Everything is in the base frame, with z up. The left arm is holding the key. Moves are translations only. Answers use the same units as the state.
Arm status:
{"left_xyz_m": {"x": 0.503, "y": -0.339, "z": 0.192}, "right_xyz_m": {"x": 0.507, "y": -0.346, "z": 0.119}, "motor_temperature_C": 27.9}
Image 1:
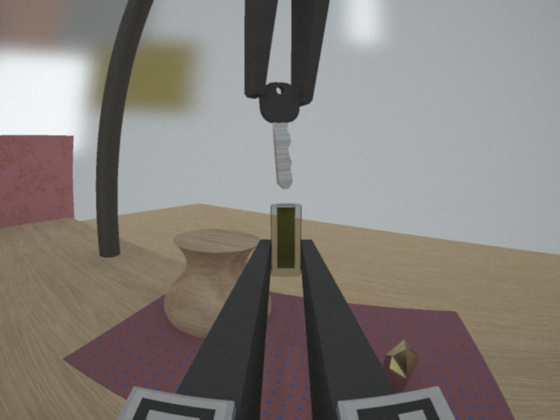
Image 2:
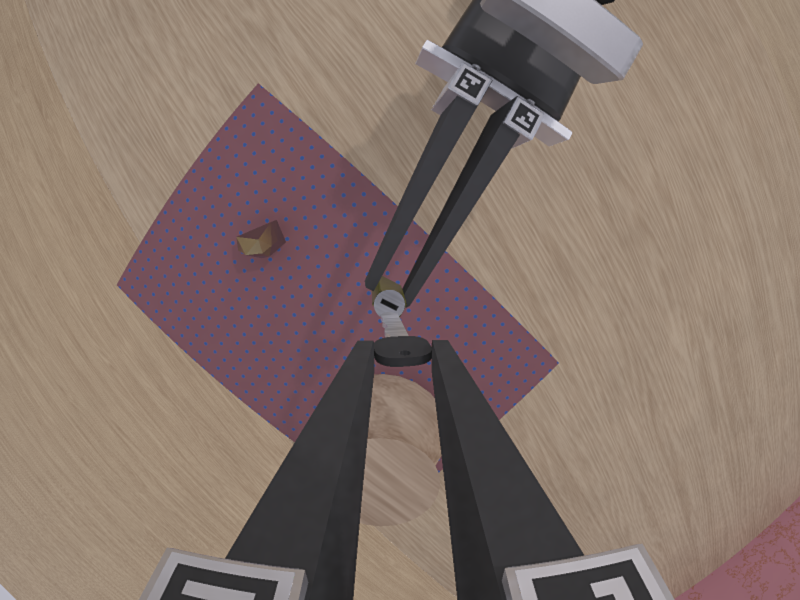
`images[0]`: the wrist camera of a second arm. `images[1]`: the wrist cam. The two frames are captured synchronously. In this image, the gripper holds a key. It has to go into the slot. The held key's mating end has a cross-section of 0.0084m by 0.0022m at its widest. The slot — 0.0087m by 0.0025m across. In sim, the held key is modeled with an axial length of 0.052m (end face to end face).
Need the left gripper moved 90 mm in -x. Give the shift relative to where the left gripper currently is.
{"x": -0.090, "y": 0.000, "z": 0.000}
